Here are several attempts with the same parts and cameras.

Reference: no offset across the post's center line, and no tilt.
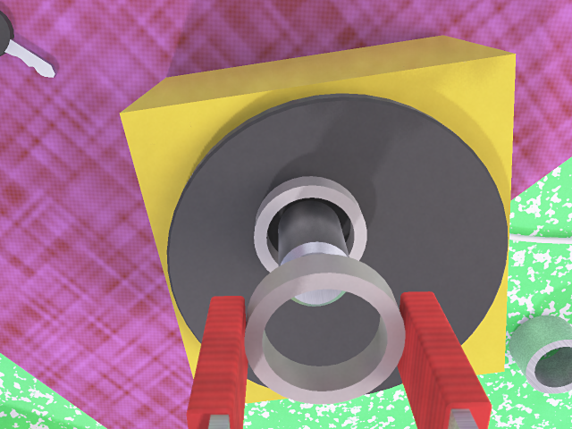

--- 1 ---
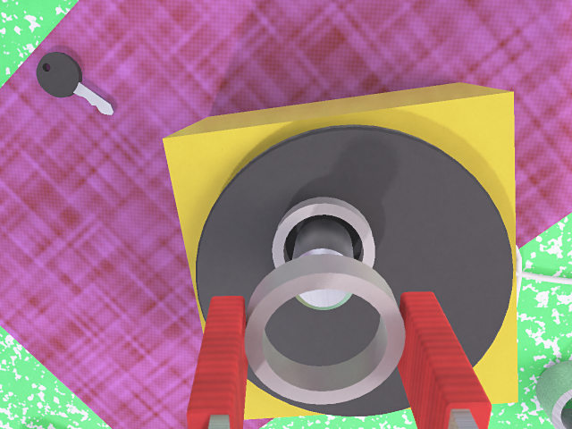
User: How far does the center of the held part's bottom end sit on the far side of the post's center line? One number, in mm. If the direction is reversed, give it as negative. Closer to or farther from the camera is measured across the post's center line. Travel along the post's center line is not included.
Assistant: -5.1
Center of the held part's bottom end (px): [321, 319]
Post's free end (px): [322, 282]
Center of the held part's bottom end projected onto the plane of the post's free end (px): [323, 266]

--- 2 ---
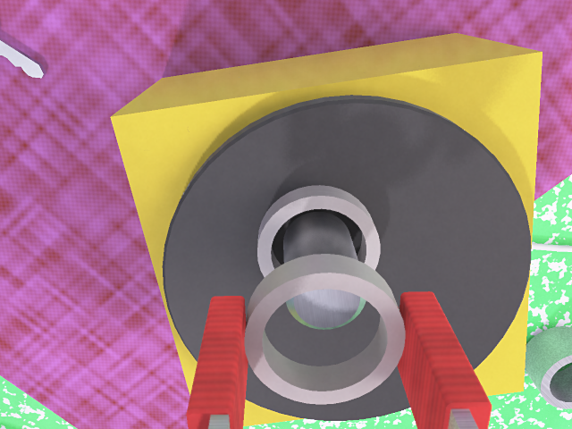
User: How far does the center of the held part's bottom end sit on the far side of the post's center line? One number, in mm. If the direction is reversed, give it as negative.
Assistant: 1.6
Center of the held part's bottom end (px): [321, 319]
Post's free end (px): [326, 300]
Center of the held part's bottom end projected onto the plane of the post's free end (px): [319, 307]

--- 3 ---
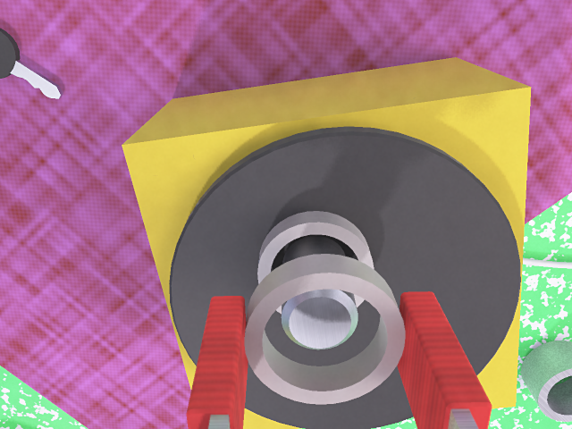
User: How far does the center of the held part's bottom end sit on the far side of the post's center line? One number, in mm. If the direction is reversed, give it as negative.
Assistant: -8.2
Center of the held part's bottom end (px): [321, 319]
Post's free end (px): [320, 323]
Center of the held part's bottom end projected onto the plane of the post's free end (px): [319, 296]

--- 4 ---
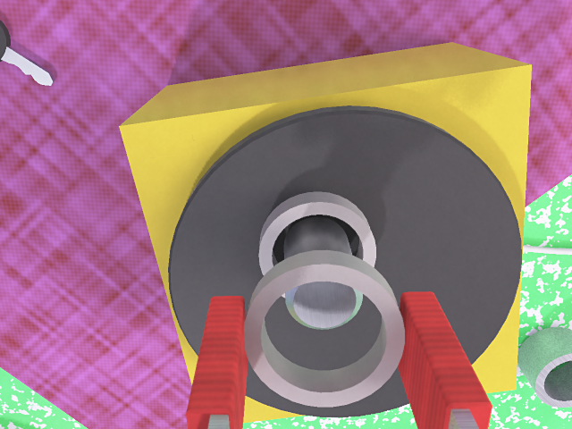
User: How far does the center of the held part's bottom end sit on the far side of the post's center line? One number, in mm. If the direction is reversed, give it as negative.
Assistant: -2.2
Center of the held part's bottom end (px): [322, 319]
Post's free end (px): [324, 301]
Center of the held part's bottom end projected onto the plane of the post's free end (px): [319, 295]

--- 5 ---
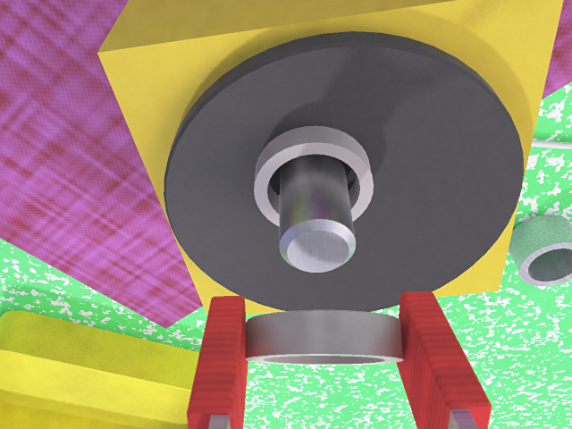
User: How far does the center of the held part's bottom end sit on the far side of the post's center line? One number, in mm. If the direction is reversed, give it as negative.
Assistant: 0.9
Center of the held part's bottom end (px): [322, 322]
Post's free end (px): [317, 252]
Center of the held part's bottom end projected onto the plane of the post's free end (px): [318, 254]

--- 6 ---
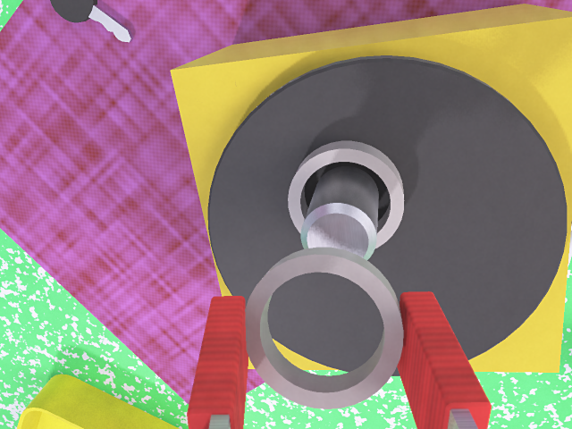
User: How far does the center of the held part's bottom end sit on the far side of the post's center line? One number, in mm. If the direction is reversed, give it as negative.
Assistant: 10.6
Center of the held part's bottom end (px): [324, 320]
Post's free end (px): [337, 241]
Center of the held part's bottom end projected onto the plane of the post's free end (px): [333, 275]

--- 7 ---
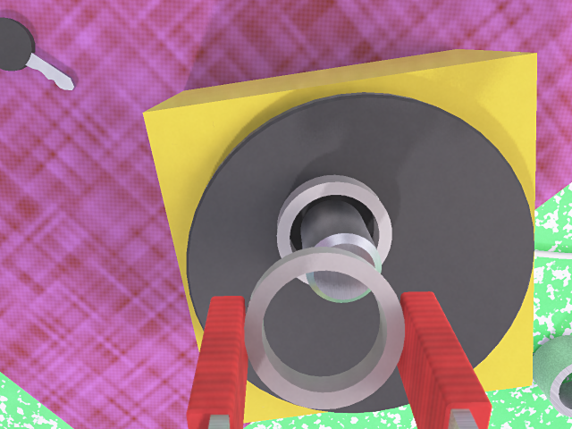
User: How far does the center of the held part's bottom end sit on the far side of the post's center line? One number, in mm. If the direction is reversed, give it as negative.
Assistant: 3.6
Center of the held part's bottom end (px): [321, 320]
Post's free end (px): [344, 272]
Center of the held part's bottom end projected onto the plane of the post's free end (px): [317, 290]
